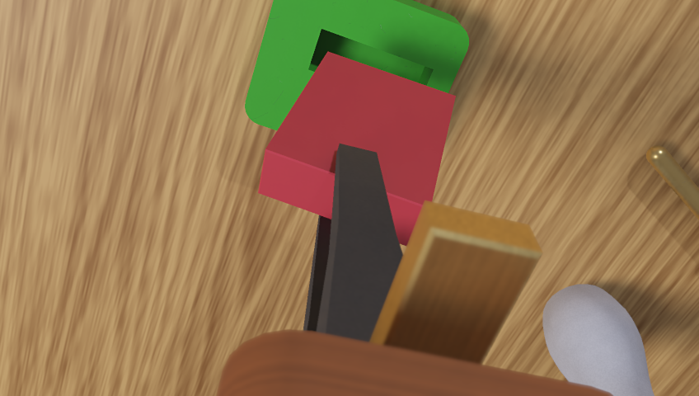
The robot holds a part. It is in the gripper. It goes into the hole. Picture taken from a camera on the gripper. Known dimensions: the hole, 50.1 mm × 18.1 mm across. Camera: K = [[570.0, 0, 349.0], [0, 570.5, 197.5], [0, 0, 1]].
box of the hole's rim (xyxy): [308, 28, 433, 107]
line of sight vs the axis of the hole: 15°
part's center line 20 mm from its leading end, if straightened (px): x=387, y=110
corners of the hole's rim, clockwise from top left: x=321, y=28, x=433, y=69, x=416, y=107, x=308, y=69

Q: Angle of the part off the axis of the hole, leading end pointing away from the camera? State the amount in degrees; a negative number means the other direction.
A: -11

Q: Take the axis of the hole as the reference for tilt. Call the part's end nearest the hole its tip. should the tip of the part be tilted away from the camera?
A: yes

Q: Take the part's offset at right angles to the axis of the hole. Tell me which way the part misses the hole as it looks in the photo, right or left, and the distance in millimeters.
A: Right, 5.0 millimeters

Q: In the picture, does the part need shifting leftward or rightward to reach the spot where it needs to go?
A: It needs shifting leftward.
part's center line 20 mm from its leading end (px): x=373, y=120
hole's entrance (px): x=370, y=69
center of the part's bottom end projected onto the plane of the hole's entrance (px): x=382, y=70

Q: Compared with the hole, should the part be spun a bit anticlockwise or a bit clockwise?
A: clockwise

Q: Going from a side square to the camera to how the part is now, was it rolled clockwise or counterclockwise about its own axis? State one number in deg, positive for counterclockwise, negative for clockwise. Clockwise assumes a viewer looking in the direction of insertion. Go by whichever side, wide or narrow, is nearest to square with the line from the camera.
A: 4
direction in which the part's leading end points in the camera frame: [0.25, -0.62, 0.74]

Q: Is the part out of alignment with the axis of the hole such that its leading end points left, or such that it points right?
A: right

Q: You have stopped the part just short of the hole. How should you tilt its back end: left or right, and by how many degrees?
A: Right, 14°
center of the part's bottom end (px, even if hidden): x=385, y=92
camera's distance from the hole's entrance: 24.9 cm
